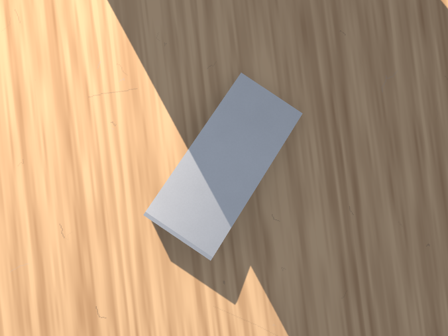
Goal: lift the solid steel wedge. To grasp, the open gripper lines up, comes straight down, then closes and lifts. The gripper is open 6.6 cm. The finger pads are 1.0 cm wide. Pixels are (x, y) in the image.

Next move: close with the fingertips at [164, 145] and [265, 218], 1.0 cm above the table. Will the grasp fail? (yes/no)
no
